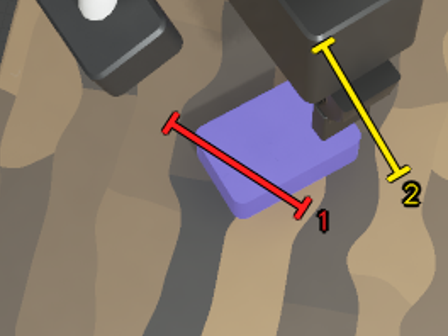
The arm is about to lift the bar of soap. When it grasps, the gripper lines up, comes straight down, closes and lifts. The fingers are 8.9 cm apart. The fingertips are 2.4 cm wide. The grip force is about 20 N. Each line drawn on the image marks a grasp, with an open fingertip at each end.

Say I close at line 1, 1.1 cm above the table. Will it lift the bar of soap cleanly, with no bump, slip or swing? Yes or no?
Yes
